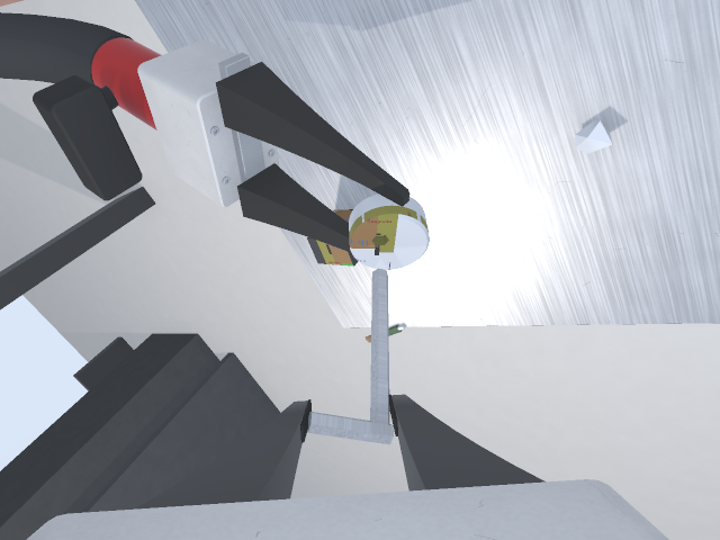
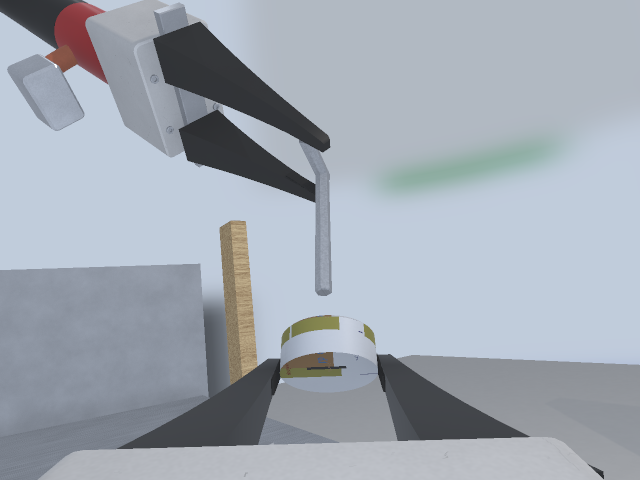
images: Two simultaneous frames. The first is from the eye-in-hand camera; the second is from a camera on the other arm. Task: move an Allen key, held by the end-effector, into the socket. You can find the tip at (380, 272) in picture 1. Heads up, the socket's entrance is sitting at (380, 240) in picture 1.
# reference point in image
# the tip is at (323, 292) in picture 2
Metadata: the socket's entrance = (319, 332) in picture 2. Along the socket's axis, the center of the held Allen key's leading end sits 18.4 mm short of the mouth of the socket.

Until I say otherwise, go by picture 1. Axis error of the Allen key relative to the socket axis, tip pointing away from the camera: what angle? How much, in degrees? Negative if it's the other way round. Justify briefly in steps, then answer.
If it were straight, the Allen key would be seen about 50° from end-on
It's seen about 50° from end-on
Its rear end leans 50 - 50 = 0°
Final answer: 0
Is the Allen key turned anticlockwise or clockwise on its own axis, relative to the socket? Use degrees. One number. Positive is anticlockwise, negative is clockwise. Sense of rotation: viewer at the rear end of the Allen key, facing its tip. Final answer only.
-16
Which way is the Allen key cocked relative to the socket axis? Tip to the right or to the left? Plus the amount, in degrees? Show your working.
Tip at (380, 272)
50 mm back along its center line: (380, 372)
If it were straight, that would be at (388, 371)
The difference has a component of 8.6 px to the left
At about 2.59 px/mm, that's 8.6 / 2.59 = 3.3 mm
Its rear end leans asin(3.3 / 50) = 4° that way, so its tip points to the right
Final answer: 4° right
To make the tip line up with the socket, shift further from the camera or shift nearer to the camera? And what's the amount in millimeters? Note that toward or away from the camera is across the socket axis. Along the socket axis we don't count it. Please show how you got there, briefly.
Picture 1: tip at (380, 272), socket at (380, 240)
Picture 2: tip at (323, 292), socket at (319, 332)
Let g be the gap along the axis, d the offset away from picture 1's camera, and s the offset to the right in picture 1
s ≈ -1.7 mm
In picture 1 it looks 14.5 mm out along the axis: 0.72 g + 0.69 d = 14.5
In picture 2 it looks 1.9 mm across the axis (right is positive): 1.0 d - 0.07 s = 1.9
Solving: g = 18.4 mm, d = 1.8 mm
Final answer: 1.8 mm nearer
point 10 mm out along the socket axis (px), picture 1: (382, 256)
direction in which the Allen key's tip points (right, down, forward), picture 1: [0.03, -0.76, 0.64]
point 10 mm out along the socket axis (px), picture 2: (319, 311)
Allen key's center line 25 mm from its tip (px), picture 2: (323, 246)
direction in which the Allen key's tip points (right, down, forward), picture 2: [0.00, 0.80, -0.60]
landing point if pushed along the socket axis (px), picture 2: (324, 330)
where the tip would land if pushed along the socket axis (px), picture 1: (377, 243)
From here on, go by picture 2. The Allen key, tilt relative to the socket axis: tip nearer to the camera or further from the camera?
further
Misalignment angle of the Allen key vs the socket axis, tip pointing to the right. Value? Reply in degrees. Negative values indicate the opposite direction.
0
